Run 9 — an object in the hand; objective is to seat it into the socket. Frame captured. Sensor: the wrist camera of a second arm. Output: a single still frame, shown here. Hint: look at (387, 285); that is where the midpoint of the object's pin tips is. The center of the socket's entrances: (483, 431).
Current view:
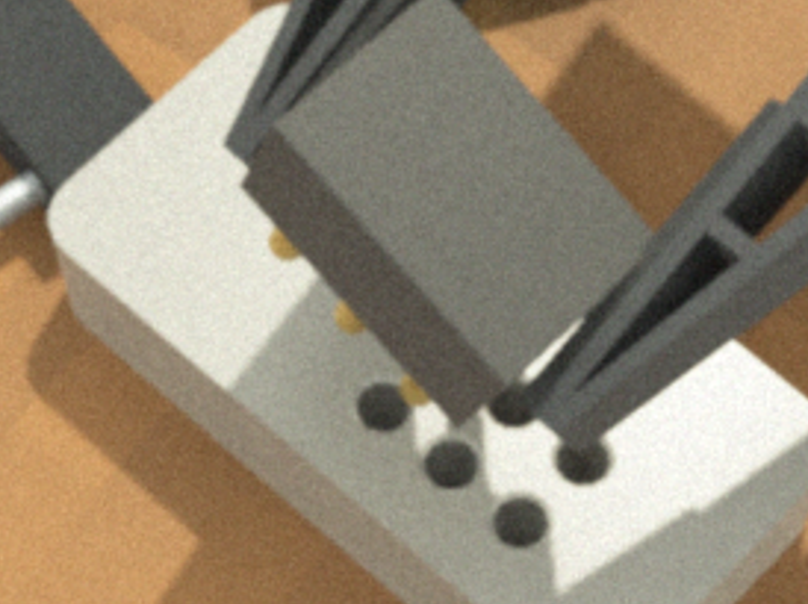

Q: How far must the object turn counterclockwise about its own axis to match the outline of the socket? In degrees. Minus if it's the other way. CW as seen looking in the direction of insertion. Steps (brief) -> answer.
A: Across its bottom, its midline runs from (312, 202) to (460, 367)
Matched to the socket, that would run from (310, 204) to (462, 366)
So it's rolled about 1° clockwise
Answer: 1
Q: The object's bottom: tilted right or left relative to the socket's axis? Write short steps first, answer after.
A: Bottom at (387, 285)
30 mm back along its center line: (448, 212)
If it were straight, that would be at (385, 149)
The difference has a component of 65.2 px right
At about 8.95 px/mm, that's 65.2 / 8.95 = 7.3 mm
Its back end leans asin(7.3 / 30) = 14° that way, so its bottom points left
Answer: left
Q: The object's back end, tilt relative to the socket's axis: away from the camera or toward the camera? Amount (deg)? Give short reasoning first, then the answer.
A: Bottom at (387, 285)
30 mm back along its center line: (448, 212)
If it were straight, that would be at (385, 149)
The difference has a component of 52.7 px toward the camera
At about 7.78 px/mm, that's 52.7 / 7.78 = 6.8 mm
Its back end leans asin(6.8 / 30) = 13° that way, so its bottom points away from the camera
Answer: toward, 13 deg
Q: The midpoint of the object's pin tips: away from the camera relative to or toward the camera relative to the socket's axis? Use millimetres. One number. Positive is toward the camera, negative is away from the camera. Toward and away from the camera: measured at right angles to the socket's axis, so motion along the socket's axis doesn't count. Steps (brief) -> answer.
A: Bottom at (387, 285), socket at (483, 431)
Gap along the axis ≈ 15.9 mm
Pushed straight in, it lands at (387, 347)
Its miss has a component of 81.3 px away from the camera
Scale that way ≈ 6.9 px/mm
Offset = 81.3 / 6.9 = 11.8 mm
Answer: -11.8
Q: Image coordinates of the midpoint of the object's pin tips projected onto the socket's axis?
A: (487, 373)
